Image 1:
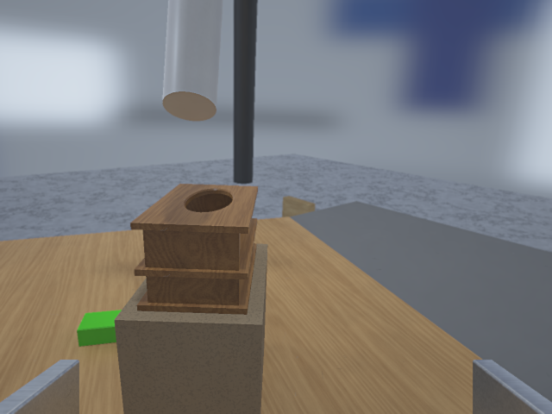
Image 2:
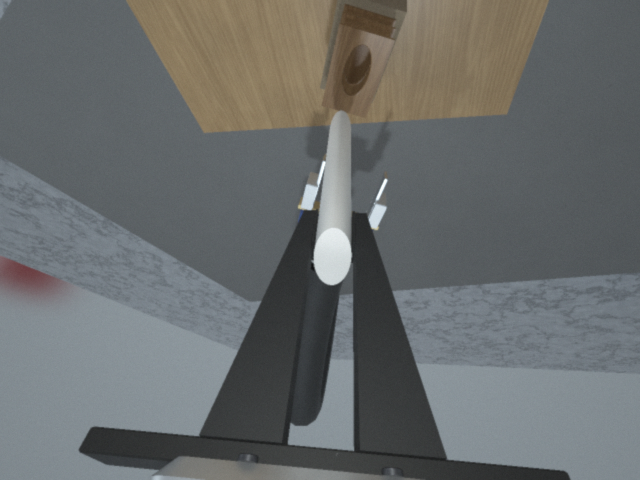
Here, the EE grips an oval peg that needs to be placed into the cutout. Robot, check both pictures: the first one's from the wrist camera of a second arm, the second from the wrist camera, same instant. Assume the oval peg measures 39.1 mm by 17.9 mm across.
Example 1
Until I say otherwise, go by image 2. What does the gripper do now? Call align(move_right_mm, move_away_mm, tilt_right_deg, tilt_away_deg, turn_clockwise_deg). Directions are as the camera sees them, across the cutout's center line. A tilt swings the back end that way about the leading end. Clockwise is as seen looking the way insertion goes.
align(4.0, -30.6, -3, 15, 12)
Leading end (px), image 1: (190, 108)
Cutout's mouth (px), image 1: (210, 198)
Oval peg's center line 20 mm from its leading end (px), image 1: (193, 50)
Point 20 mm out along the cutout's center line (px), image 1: (209, 155)
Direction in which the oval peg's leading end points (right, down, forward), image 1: [-0.06, 1.00, 0.01]
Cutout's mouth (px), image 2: (356, 72)
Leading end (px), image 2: (340, 134)
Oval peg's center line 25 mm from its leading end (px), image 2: (339, 148)
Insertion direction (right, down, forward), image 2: [0.16, -0.83, 0.53]
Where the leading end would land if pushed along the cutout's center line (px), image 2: (345, 106)
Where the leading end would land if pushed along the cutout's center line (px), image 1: (193, 219)

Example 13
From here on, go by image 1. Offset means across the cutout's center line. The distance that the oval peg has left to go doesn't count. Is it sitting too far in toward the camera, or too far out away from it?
Too far in toward the camera

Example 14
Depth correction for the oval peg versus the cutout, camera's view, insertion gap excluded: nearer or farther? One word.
farther
